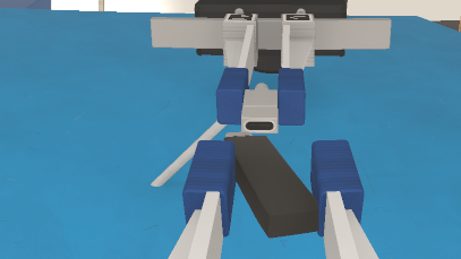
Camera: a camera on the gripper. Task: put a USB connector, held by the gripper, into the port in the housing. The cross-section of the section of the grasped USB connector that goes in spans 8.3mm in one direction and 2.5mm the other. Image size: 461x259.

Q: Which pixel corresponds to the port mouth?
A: (259, 125)
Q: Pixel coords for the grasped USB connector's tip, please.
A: (238, 135)
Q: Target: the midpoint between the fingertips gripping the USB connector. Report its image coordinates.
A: (273, 162)
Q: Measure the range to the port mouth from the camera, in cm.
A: 14.0 cm
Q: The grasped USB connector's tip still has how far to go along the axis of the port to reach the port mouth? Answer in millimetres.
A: 4.0 mm
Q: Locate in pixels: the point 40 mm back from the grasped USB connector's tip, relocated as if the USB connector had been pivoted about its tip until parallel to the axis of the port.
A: (225, 217)
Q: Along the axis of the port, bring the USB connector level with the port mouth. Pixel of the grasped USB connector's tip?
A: (239, 129)
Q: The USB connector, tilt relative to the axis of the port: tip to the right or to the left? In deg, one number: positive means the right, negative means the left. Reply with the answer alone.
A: -19
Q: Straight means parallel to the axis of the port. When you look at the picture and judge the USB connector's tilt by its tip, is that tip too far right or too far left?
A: The tip is too far left.
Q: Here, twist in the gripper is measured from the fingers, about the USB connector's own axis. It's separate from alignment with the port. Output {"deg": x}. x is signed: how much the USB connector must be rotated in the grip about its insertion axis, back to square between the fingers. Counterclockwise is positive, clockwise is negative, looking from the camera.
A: {"deg": 6}
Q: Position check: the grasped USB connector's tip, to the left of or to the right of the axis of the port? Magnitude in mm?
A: left, 6.3 mm
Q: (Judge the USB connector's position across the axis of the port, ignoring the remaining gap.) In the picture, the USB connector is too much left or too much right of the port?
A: Too much left
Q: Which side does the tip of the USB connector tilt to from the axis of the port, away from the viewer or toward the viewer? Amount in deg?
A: away, 5 deg
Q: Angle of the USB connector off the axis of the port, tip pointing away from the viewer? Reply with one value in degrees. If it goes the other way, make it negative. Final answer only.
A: 5
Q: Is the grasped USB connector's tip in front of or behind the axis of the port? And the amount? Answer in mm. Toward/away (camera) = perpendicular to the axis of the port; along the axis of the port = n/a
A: behind, 2.0 mm
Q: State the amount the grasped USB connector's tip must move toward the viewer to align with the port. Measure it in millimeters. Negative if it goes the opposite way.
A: 2.0
